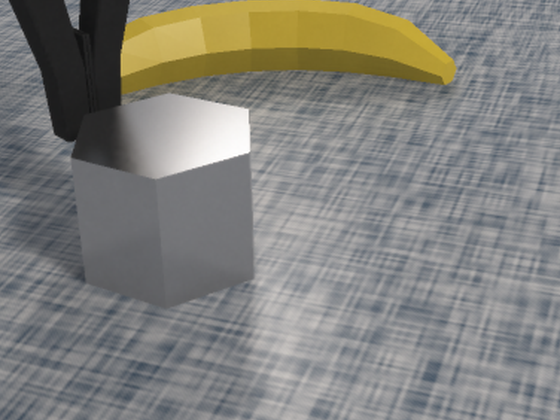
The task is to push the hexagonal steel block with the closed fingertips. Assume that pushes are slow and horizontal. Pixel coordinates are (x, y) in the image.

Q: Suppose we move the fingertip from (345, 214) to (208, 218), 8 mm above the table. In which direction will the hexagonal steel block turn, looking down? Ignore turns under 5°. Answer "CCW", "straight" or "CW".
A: CCW

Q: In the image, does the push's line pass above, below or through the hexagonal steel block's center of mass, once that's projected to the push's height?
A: Above it

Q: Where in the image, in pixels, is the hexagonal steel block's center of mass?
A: (167, 195)

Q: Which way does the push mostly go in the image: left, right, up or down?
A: left
